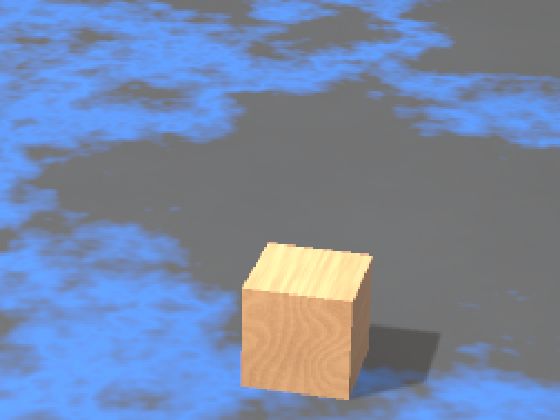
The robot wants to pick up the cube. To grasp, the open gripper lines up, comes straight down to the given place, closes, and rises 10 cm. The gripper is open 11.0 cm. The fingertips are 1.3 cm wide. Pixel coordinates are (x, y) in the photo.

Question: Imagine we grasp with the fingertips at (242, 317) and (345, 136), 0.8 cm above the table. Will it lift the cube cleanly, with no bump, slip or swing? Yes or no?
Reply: No
